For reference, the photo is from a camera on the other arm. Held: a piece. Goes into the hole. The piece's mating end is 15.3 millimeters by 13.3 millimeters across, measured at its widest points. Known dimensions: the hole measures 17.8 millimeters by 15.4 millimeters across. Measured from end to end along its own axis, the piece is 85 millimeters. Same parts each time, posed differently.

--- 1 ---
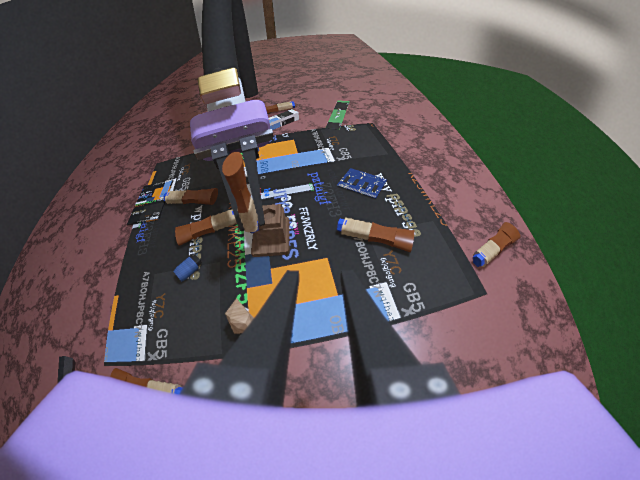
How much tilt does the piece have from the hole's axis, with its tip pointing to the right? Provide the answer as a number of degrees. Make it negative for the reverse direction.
0
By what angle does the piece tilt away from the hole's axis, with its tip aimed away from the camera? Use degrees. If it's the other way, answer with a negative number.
+5
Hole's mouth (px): (268, 213)

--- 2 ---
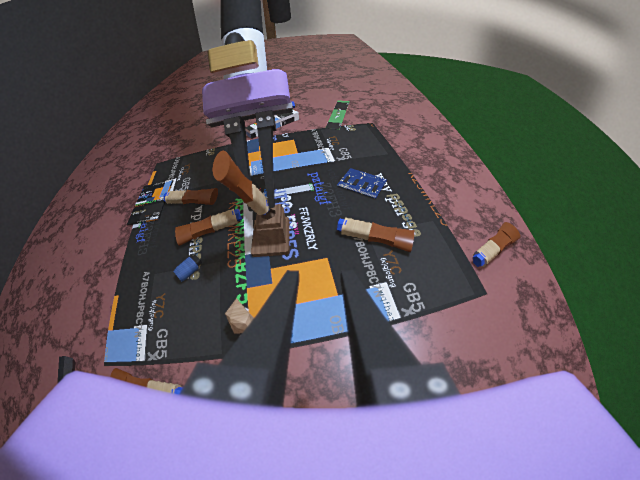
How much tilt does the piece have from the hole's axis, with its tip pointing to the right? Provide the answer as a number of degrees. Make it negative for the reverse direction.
+17
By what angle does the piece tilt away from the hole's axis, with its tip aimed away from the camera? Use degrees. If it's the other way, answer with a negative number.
+16
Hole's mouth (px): (268, 213)

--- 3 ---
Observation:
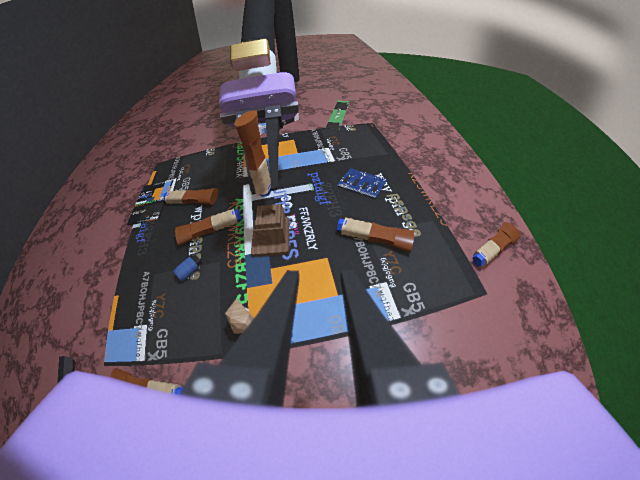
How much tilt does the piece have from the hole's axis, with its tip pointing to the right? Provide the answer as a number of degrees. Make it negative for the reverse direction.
+1
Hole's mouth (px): (268, 213)

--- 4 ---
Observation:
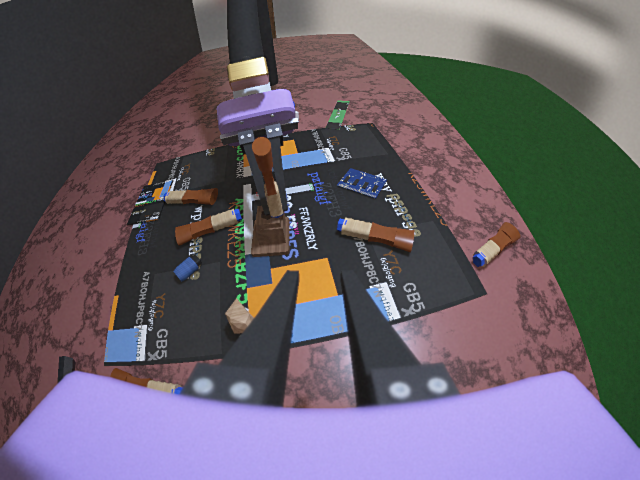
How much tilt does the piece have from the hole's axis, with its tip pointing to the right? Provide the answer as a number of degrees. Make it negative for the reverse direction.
+1
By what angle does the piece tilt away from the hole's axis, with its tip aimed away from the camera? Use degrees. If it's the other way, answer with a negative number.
+2
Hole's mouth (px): (268, 213)

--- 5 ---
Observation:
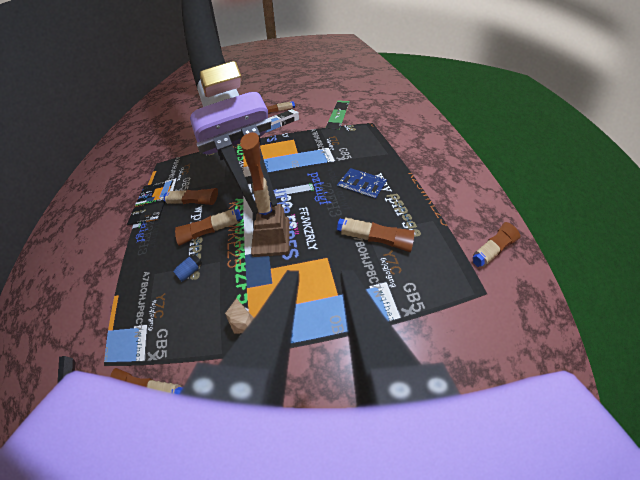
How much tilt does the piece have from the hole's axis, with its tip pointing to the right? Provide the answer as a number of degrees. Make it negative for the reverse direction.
-1
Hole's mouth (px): (268, 213)

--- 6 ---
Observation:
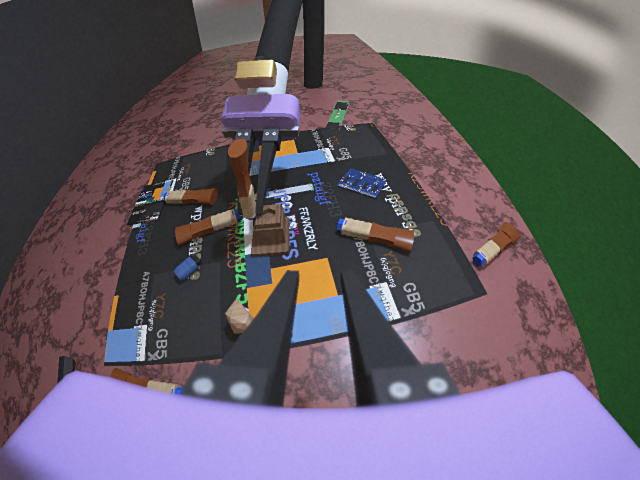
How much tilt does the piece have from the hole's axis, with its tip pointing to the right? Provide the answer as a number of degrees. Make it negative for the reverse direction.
-4
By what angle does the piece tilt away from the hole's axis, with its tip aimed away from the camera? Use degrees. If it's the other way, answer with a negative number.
+3
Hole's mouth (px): (268, 213)

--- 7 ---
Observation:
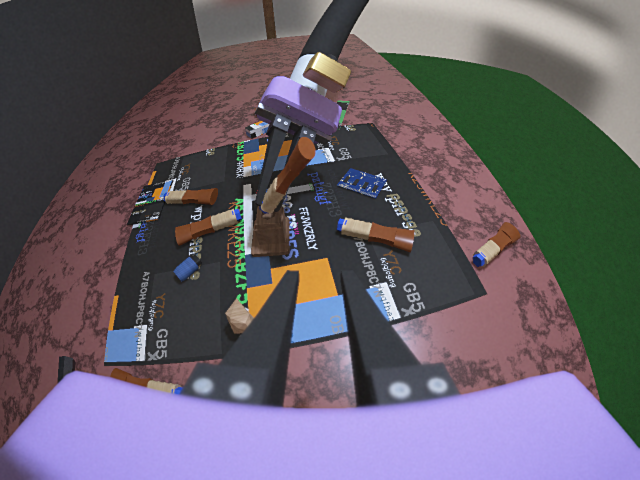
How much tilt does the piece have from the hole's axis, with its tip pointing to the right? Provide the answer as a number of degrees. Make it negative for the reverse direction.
-31
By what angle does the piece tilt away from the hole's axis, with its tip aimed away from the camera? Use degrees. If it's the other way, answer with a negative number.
+14
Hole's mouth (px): (268, 213)
